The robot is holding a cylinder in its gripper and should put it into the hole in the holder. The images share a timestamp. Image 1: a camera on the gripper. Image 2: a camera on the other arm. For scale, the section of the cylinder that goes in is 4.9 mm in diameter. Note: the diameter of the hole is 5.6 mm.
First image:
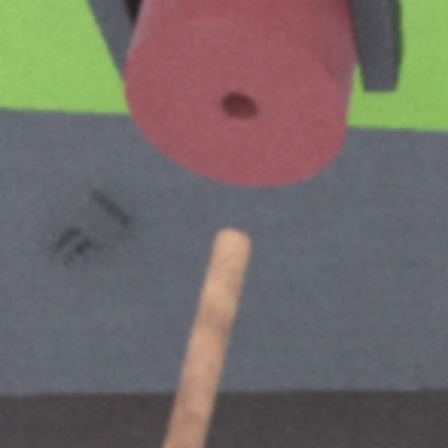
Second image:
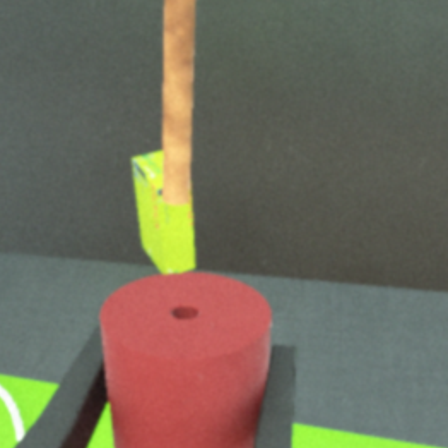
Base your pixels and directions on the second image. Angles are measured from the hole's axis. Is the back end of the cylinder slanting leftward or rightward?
It slants rightward.
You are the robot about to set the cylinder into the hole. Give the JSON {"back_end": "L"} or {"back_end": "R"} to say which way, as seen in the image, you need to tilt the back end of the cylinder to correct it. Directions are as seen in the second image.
{"back_end": "L"}
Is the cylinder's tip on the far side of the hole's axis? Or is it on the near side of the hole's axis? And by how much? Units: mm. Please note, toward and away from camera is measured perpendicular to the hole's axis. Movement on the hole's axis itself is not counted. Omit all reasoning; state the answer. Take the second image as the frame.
3.8 mm to the far side
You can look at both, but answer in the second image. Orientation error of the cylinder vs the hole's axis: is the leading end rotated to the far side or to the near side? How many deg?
1° to the near side
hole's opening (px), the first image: (239, 109)
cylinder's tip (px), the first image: (233, 241)
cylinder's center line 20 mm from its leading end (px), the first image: (205, 357)
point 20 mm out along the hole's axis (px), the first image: (216, 211)
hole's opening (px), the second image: (185, 311)
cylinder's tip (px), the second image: (175, 200)
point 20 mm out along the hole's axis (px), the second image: (183, 221)
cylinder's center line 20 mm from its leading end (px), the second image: (178, 93)
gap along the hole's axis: 22.6 mm
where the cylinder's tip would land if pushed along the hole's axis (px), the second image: (178, 301)
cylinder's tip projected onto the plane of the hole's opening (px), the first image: (258, 125)
